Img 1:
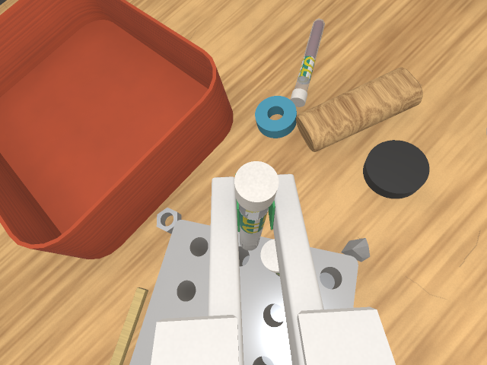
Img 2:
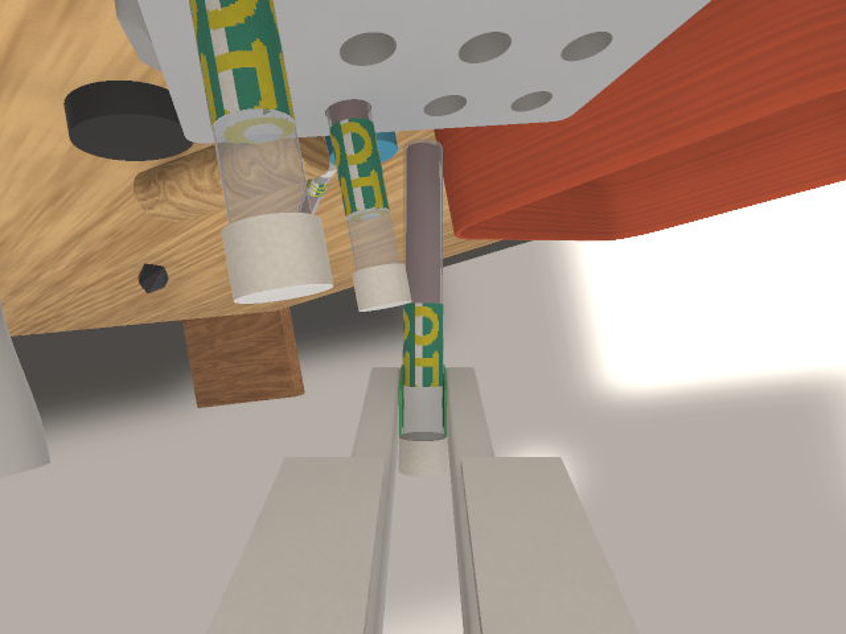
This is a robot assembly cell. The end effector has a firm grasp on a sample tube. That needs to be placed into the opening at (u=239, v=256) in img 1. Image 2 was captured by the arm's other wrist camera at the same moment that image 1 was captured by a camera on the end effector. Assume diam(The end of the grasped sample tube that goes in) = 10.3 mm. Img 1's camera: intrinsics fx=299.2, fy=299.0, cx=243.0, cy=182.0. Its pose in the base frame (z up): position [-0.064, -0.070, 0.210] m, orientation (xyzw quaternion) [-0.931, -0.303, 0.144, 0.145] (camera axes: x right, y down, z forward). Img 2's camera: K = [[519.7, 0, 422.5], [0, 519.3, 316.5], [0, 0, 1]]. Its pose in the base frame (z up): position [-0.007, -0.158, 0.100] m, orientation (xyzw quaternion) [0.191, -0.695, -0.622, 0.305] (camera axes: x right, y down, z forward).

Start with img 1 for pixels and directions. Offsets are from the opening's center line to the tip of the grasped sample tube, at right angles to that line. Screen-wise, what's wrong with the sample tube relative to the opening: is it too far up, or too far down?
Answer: It's too far up on the screen.
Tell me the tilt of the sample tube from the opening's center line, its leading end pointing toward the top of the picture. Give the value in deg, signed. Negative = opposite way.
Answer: -1
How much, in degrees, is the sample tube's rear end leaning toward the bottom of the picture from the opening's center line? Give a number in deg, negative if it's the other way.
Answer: -1
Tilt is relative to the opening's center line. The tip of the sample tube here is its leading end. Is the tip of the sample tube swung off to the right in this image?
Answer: No.
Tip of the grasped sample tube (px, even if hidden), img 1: (249, 241)
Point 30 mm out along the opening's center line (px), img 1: (227, 247)
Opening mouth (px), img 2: (445, 106)
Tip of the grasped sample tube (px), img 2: (422, 145)
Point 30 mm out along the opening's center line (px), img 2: (468, 223)
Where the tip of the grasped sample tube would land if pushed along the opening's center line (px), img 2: (418, 122)
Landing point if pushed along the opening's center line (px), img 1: (251, 243)
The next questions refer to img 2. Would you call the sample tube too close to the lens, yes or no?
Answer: No
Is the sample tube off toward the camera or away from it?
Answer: away
